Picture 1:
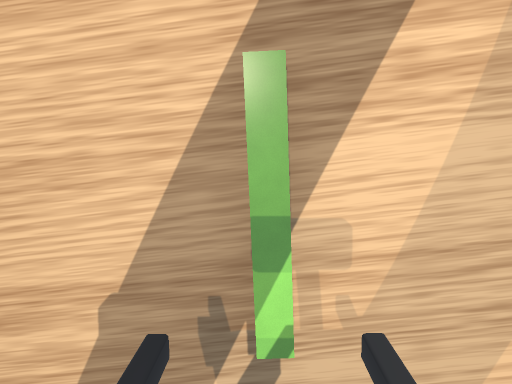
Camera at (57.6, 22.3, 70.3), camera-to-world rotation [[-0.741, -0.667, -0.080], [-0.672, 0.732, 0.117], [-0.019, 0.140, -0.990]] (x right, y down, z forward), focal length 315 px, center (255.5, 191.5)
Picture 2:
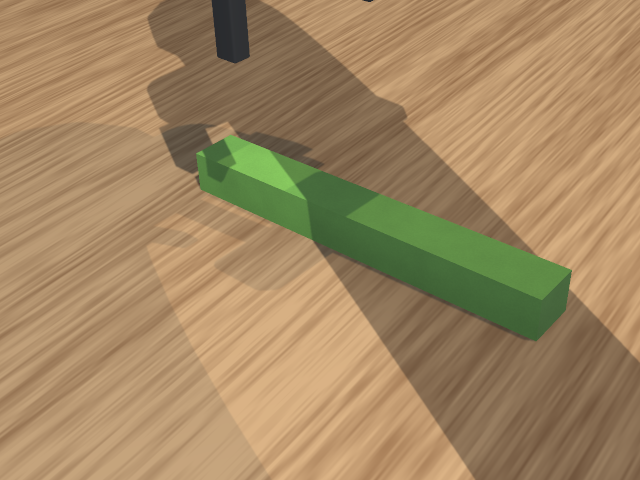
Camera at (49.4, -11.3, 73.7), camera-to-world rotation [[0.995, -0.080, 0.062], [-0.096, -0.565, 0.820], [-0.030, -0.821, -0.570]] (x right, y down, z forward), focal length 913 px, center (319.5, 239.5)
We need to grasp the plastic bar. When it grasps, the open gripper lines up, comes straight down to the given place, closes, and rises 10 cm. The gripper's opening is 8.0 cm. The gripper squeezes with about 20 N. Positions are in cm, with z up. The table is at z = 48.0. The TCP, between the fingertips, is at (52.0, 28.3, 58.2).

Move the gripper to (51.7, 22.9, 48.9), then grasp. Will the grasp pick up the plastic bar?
No

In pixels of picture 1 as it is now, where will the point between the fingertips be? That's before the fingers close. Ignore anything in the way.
(319, 212)

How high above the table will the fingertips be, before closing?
0.9 cm
